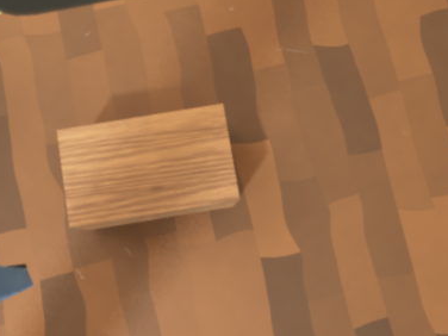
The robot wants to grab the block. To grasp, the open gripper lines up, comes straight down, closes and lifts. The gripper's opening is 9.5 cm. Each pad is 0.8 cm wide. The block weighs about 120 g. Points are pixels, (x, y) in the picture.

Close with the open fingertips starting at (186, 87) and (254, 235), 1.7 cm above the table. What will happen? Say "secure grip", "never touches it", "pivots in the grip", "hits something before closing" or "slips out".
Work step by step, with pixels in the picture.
Way in: clear.
The fingers overlap it by 2.5 cm from their tips.
Width at the pads: 5.3 cm
Once gripped, the pads press on it about 5° from head-on.
Weight: about 120 g
Center of mass: (151, 171), 4.1 cm horizontally from the middle of where it's gripped
The pads can hold that.
Answer: secure grip
